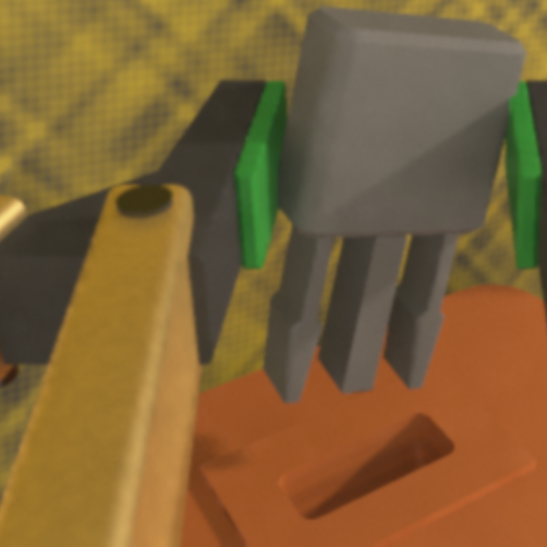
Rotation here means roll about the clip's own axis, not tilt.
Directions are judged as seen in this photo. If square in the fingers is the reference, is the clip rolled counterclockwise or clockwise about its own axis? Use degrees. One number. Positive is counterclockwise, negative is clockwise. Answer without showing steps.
29
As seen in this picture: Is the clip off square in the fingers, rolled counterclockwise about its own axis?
yes
